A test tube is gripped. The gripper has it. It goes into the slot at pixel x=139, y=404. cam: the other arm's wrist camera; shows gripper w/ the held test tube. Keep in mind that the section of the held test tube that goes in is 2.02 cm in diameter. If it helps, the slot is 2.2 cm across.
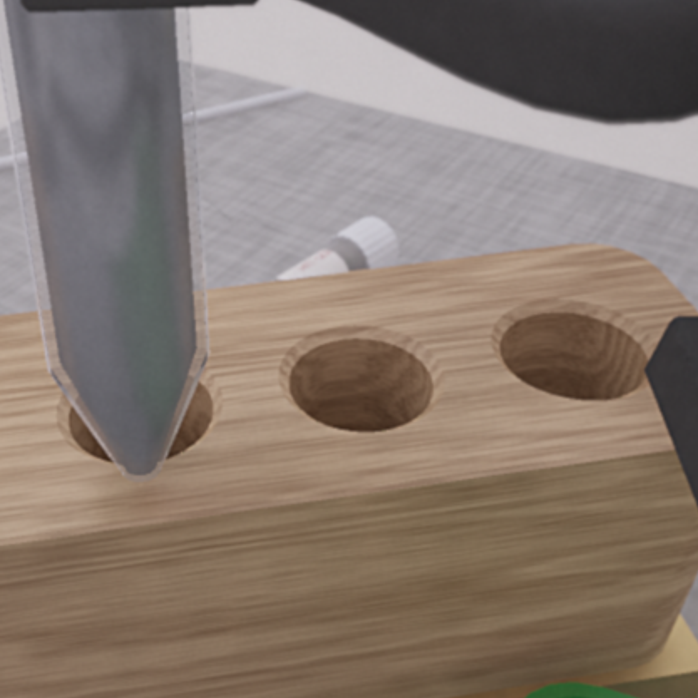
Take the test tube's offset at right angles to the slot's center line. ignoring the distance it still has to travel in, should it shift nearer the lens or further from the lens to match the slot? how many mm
further from the lens, 16 mm
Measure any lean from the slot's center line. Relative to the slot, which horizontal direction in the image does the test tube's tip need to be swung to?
Right
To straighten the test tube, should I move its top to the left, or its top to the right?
Top to the left
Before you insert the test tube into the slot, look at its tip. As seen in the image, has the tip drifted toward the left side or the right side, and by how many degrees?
The left side, 2 degrees
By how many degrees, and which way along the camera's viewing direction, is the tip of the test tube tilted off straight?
9° toward the camera
